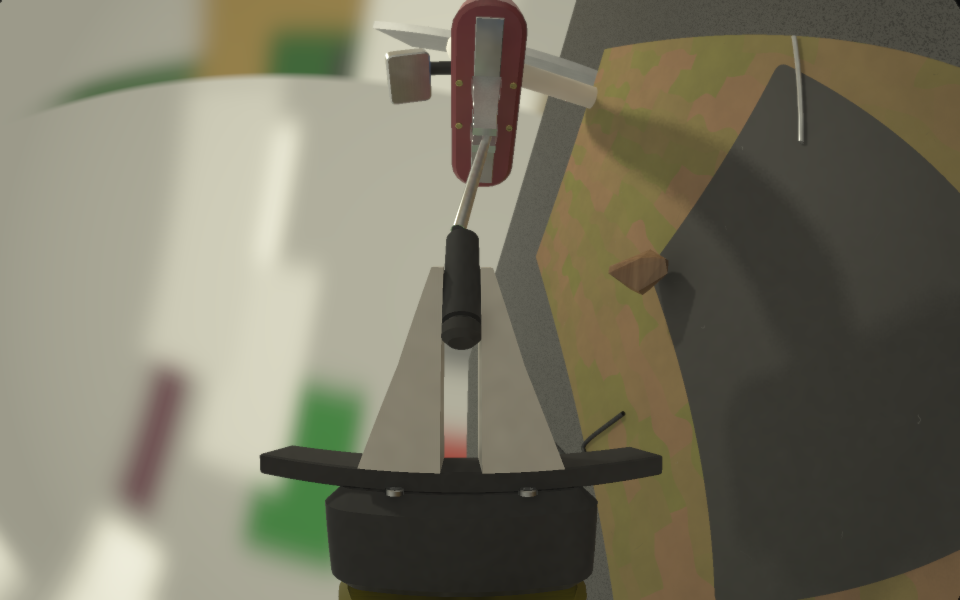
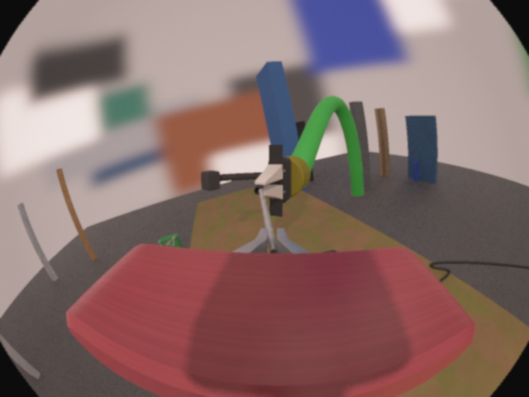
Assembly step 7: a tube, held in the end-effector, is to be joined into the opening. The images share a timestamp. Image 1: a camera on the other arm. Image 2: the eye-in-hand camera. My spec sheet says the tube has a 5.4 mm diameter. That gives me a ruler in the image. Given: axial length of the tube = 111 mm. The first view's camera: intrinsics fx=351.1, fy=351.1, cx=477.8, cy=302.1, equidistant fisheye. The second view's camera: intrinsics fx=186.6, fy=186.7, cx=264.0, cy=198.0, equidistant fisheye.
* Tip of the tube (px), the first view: (458, 230)
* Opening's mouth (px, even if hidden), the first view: (462, 240)
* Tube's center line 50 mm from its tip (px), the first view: (476, 171)
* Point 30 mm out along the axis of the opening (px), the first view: (463, 186)
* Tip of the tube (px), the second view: (261, 191)
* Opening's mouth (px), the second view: (257, 190)
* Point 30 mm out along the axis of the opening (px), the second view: (255, 196)
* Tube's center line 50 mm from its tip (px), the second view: (265, 210)
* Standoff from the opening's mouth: 9.5 mm
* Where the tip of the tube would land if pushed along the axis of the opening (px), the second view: (261, 189)
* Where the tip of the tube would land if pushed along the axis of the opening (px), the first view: (457, 250)
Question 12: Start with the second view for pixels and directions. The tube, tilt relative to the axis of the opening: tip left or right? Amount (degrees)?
Left, 8.2°
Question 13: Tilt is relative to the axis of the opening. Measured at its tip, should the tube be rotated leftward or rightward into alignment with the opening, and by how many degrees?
Rightward, 8.2°
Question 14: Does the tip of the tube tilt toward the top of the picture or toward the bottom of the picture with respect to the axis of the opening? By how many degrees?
Up, 8.3°
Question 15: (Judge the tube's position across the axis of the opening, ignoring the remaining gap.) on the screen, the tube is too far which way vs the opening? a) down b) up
b
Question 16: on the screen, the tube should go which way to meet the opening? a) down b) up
a
